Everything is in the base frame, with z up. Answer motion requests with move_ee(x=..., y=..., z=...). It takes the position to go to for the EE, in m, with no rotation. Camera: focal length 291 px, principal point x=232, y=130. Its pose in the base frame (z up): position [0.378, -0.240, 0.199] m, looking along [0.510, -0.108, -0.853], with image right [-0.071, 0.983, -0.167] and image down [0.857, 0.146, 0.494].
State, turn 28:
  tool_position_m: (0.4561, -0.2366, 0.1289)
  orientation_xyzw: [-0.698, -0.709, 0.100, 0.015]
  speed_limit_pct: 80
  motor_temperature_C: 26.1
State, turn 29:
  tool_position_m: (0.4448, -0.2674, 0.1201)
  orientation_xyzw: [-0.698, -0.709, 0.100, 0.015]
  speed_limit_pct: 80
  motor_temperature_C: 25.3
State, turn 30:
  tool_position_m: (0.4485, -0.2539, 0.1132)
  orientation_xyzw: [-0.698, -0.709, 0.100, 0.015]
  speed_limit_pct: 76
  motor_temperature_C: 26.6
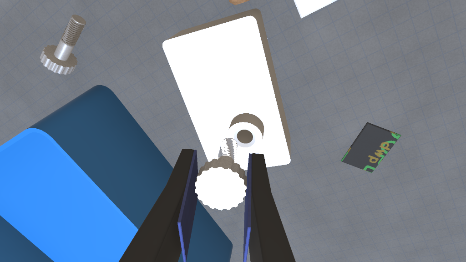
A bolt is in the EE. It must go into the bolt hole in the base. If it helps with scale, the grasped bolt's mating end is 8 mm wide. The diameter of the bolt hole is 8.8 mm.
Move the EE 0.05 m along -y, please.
move_ee(x=0.4485, y=-0.3039, z=0.1132)
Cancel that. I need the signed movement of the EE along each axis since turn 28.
(-0.0076, -0.0173, -0.0157)
